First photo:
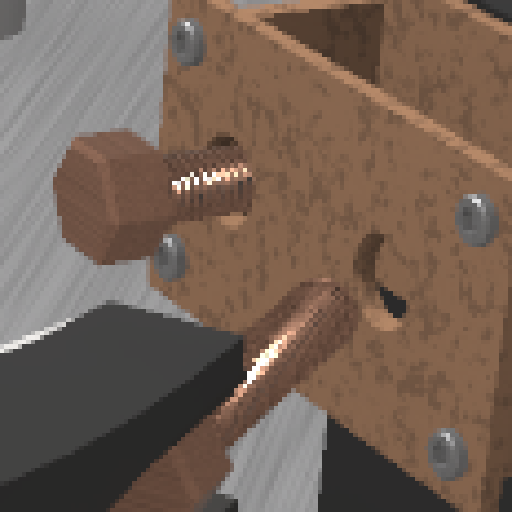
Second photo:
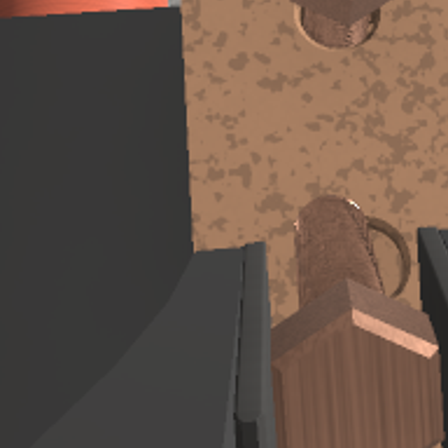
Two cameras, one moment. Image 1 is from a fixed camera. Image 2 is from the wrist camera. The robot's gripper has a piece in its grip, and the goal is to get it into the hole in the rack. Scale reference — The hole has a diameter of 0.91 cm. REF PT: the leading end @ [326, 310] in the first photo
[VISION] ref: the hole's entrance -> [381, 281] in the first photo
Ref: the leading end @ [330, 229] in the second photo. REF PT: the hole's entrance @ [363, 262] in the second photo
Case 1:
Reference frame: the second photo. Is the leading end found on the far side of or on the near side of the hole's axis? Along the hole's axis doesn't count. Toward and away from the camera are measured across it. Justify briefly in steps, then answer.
The second photo: leading end at [330, 229], hole at [363, 262]
The first photo: leading end at [326, 310], hole at [381, 281]
Let g be the gap along the axis, d the offset away from the second photo's camera, and s the offset to the right in the second photo
s ≈ -4.3 mm
In the second photo it looks 2.4 mm out along the axis: 0.26 g + 0.96 d + 0.05 s = 2.4
In the first photo it looks 6.2 mm out along the axis: 0.83 g + 0.39 d - 0.39 s = 6.2
Solving: g = 4.8 mm, d = 1.4 mm
=> far side

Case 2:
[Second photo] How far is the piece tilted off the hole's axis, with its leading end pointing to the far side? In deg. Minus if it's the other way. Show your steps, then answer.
Leading end at [330, 229]
30 mm back along its center line: [347, 331]
If it were straight, that would be at [345, 133]
The difference has a component of 178.6 px to the near side
At about 11.41 px/mm, that's 178.6 / 11.41 = 15.7 mm
Its tail end leans asin(15.7 / 30) = 32° that way, so its leading end points to the far side
=> 32

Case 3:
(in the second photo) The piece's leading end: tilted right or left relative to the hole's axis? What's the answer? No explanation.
left

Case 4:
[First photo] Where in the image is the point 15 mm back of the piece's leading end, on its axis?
[265, 363]

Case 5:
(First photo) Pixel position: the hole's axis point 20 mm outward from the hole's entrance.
[220, 309]

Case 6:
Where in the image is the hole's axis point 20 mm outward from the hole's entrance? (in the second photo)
[377, 209]

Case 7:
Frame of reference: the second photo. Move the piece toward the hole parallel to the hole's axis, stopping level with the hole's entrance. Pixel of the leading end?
[328, 241]

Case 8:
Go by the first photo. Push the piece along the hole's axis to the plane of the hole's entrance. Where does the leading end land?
[363, 304]

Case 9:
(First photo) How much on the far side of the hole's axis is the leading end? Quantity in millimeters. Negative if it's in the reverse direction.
4.1
